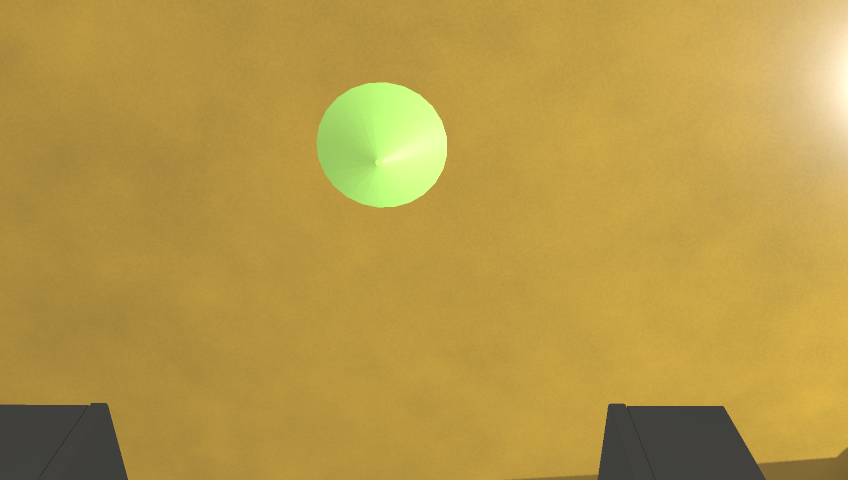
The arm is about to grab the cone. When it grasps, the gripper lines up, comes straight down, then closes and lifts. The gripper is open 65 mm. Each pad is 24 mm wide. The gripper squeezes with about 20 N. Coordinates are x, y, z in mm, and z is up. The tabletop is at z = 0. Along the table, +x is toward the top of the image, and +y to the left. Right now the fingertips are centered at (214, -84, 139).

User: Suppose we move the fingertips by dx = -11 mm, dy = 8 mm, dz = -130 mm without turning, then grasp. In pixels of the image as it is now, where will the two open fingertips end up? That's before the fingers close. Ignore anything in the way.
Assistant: (272, 188) and (478, 187)

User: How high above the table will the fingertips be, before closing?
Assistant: 9 mm

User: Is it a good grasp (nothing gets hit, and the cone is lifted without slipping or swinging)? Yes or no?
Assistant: No
